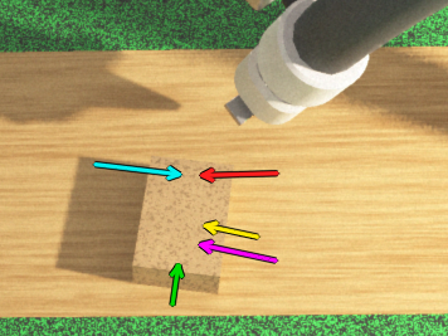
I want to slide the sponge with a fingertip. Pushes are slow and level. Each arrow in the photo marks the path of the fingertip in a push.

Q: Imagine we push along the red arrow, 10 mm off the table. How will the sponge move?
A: It slides, and turns counterclockwise by about 20° (seen from above).
